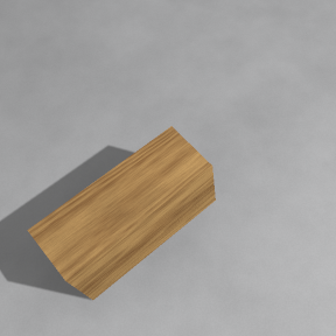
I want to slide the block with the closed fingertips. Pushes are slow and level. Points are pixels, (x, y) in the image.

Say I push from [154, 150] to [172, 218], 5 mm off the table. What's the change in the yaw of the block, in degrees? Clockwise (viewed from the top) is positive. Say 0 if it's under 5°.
41

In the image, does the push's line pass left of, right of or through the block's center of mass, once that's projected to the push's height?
Right of it

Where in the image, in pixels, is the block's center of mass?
[132, 213]

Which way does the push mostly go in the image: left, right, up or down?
down
